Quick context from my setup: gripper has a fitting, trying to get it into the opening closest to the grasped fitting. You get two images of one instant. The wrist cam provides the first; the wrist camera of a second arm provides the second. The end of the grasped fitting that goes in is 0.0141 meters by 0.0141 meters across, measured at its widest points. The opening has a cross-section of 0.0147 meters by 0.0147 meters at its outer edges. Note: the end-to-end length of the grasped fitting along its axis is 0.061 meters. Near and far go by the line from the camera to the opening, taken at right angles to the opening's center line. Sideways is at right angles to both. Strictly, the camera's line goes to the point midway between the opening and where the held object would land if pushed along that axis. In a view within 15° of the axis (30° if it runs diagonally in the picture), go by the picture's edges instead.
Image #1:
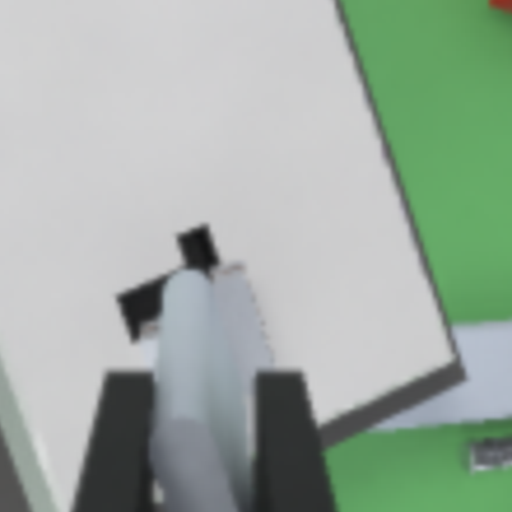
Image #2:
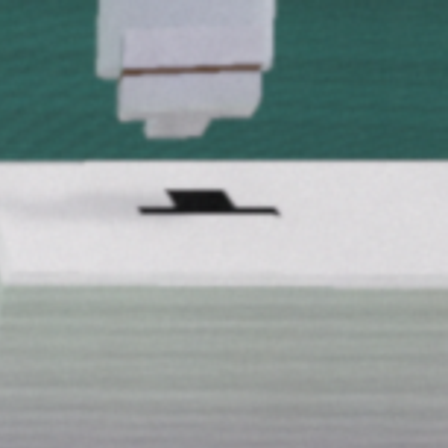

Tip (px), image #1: (204,328)
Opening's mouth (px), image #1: (175,297)
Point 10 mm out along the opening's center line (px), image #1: (203,304)
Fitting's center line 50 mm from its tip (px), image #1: (204,473)
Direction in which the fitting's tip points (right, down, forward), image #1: [0.00, -0.15, 0.99]
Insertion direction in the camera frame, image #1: [-0.36, 0.00, 0.93]
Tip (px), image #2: (181,123)
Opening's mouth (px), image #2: (202,201)
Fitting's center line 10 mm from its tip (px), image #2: (184,34)
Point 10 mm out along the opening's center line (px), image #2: (213,111)
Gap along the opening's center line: 8.6 mm
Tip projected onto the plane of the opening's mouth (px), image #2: (172,200)
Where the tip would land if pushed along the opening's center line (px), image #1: (180,321)
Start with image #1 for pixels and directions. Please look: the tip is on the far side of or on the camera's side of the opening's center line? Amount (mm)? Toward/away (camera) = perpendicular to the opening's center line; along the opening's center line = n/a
Far side, 1.5 mm
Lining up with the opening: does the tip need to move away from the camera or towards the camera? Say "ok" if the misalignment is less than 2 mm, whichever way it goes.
ok
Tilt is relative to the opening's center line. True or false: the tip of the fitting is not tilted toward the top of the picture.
False
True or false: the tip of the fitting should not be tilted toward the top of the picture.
True
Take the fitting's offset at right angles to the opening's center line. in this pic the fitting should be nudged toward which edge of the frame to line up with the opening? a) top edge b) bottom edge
a
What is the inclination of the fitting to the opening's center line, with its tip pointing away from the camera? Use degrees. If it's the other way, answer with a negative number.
18
